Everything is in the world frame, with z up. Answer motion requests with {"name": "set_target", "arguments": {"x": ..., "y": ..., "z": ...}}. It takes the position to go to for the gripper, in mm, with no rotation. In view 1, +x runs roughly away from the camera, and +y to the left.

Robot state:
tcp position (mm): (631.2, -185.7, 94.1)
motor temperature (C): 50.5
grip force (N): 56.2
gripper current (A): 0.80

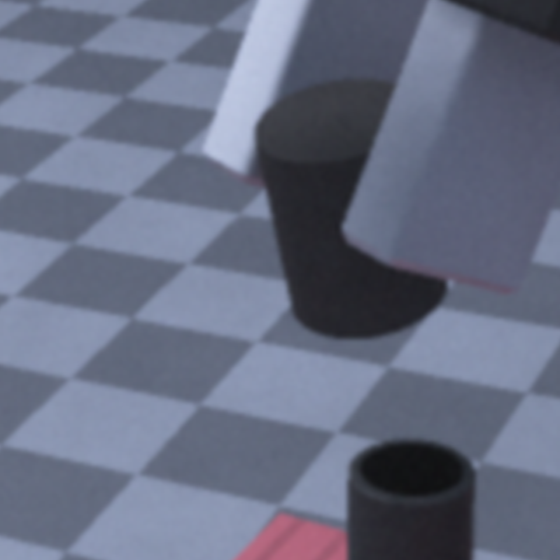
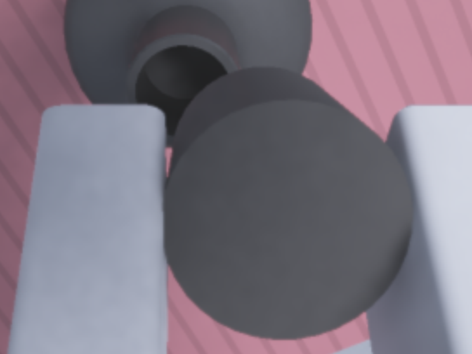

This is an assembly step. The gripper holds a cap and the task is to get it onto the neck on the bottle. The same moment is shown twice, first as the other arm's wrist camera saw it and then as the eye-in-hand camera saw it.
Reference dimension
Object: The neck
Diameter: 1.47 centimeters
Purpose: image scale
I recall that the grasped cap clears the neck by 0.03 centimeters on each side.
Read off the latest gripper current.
0.80 A
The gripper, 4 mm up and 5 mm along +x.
{"name": "set_target", "arguments": {"x": 636.2, "y": -185.7, "z": 98.1}}
